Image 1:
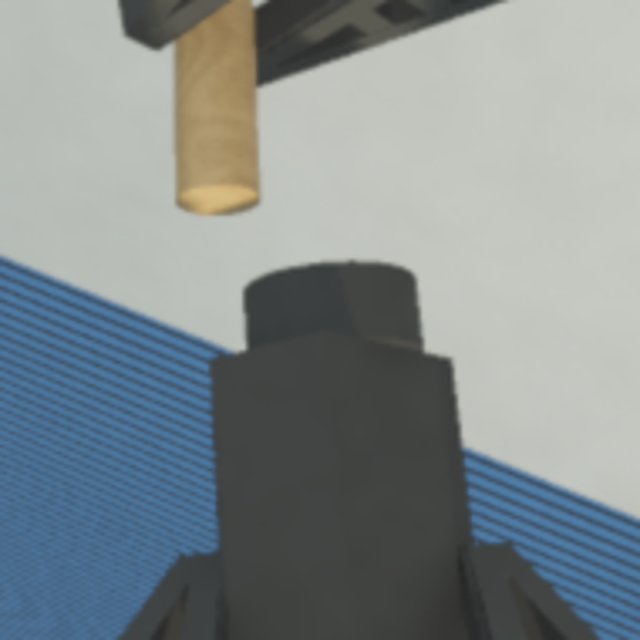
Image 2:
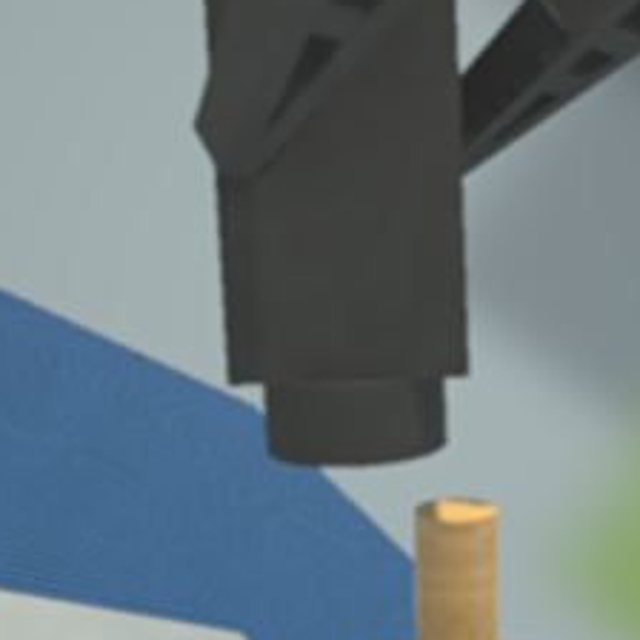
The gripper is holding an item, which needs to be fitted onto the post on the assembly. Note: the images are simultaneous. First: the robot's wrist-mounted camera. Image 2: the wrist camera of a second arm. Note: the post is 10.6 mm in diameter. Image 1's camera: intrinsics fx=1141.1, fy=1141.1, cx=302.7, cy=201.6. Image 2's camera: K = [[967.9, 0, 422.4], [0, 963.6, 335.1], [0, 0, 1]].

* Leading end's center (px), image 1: (329, 284)
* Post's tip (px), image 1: (218, 201)
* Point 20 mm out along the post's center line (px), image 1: (222, 362)
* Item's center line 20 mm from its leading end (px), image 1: (343, 448)
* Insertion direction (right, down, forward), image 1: [-0.05, -0.94, 0.35]
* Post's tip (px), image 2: (455, 509)
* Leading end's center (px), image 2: (357, 447)
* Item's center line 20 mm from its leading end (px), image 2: (349, 280)
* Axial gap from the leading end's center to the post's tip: 10 mm
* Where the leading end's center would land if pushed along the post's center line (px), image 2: (358, 527)
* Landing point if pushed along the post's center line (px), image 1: (324, 209)

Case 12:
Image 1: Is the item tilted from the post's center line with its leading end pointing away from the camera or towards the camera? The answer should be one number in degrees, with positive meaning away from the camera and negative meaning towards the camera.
-1

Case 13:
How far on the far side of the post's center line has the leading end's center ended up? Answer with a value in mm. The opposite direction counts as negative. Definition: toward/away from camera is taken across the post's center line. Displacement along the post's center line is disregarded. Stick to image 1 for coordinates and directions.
5

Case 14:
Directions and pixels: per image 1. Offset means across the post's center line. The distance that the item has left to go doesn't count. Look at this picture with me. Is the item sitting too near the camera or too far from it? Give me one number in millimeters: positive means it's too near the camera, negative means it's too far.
-5 mm

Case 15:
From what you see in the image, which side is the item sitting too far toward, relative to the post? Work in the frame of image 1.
The right

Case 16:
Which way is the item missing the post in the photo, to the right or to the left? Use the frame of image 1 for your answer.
It's missing it to the right.

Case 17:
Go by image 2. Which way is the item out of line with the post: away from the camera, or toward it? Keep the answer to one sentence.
It is out of line toward the camera.

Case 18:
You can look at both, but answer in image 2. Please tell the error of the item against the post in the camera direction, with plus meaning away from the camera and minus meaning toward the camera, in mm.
-7 mm

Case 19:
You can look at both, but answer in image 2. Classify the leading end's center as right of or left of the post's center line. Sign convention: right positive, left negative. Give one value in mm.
-12

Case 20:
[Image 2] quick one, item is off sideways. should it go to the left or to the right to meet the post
to the right
